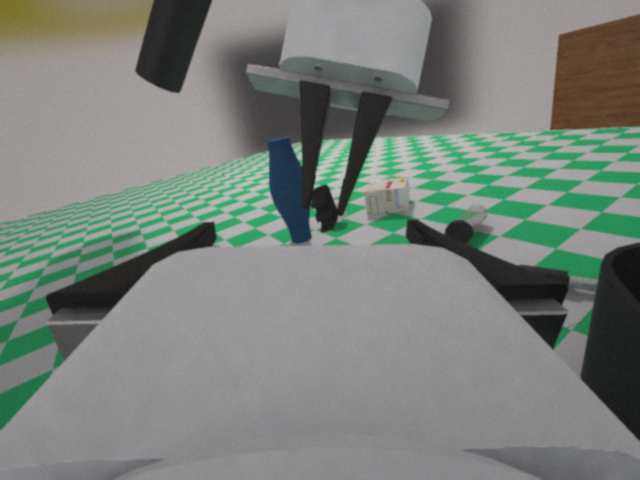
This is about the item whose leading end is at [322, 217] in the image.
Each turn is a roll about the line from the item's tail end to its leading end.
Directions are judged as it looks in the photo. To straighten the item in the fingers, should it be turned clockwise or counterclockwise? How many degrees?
Clockwise, 31.2°
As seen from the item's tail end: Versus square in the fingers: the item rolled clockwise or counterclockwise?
Clockwise
